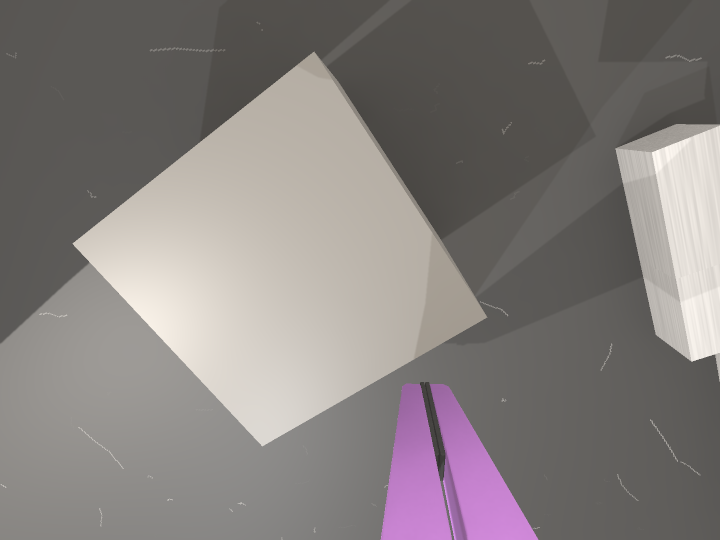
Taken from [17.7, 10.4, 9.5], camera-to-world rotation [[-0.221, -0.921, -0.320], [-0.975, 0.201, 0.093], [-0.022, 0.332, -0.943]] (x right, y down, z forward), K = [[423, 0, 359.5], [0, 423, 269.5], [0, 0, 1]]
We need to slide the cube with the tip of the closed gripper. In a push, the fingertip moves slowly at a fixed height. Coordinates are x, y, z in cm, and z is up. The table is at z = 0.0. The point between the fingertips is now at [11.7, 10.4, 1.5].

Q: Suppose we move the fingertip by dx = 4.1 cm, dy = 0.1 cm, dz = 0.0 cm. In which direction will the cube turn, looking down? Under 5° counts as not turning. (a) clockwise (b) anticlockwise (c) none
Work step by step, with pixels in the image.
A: The push goes from [424, 393] to [385, 219].
In the image, it goes mostly up.
The center of mass is at [305, 241]. Projected to the push's height, it's at [309, 233].
The push's line passes right of the center of mass.
Pushing up, right of the center of mass, turns it counterclockwise.
Answer: b

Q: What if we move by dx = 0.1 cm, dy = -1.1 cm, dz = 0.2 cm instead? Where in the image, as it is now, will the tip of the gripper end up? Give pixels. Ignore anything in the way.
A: [475, 387]
